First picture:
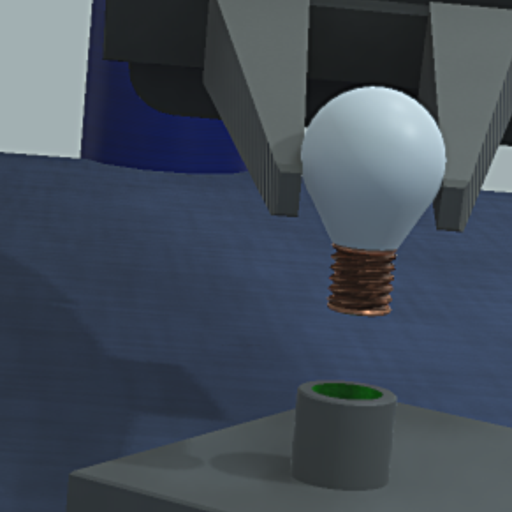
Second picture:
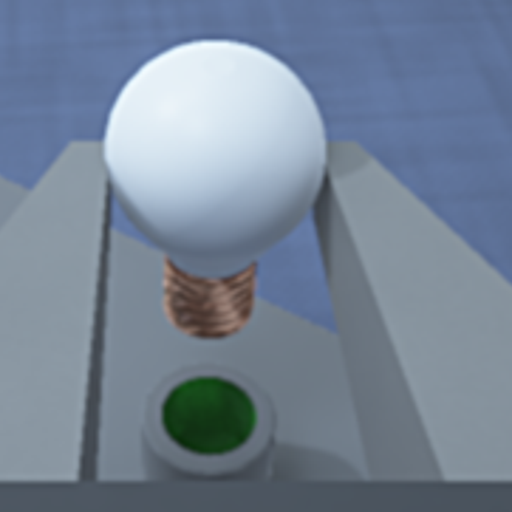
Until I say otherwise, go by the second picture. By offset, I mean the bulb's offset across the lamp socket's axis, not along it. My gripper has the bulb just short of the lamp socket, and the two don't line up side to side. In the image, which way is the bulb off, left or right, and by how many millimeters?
Left, 0.7 mm
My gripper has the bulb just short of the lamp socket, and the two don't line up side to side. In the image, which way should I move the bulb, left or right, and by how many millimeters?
Right, 0.7 mm
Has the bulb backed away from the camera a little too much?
Yes
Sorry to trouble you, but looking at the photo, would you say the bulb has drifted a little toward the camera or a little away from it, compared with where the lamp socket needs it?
away
